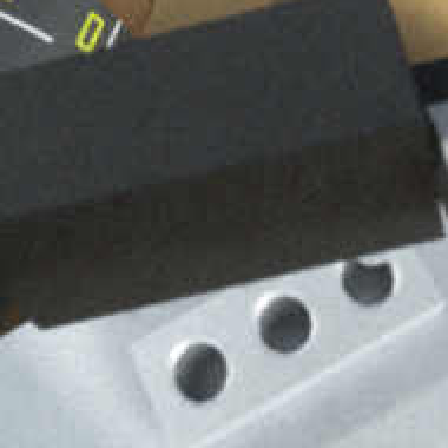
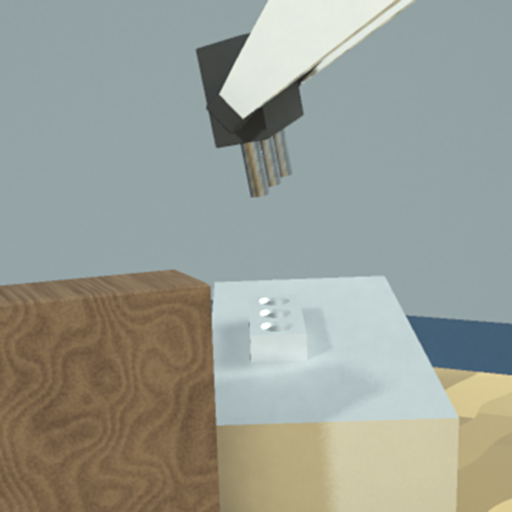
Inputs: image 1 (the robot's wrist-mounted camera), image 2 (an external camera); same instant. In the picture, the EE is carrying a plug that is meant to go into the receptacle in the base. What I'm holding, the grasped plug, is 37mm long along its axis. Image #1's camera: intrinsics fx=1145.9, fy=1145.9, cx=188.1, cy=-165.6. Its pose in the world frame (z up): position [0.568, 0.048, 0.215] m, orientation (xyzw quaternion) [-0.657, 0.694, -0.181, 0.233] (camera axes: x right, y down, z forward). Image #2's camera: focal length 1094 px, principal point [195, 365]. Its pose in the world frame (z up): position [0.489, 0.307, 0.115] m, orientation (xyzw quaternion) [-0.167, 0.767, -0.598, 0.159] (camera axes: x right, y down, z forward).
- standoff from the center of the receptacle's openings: 33 mm
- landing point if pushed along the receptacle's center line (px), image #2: [275, 313]
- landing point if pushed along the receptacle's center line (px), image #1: [286, 322]

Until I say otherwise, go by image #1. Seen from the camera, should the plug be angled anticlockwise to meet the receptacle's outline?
Yes

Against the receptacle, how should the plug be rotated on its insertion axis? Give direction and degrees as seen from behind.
Anticlockwise 16.2°
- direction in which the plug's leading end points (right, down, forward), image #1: [0.22, 0.63, 0.74]

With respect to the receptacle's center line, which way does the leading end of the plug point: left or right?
right
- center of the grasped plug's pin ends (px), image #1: [255, 268]
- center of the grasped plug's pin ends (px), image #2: [272, 184]

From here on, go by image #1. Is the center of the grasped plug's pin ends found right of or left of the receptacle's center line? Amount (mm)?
0 mm
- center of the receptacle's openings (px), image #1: [284, 323]
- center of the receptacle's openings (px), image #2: [275, 313]
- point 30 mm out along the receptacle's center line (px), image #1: [256, 276]
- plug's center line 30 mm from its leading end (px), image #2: [249, 63]

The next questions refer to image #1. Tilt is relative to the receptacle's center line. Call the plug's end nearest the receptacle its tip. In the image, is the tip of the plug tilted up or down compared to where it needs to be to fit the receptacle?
down

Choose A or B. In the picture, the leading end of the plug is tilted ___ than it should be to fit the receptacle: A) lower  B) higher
A
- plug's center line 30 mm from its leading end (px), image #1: [189, 138]
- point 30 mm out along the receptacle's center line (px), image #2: [272, 198]

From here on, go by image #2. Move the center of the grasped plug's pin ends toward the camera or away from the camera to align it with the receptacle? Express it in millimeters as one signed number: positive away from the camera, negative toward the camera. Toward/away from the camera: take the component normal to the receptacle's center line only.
0

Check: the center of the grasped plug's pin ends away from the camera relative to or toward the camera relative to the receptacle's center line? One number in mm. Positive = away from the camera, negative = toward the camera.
0
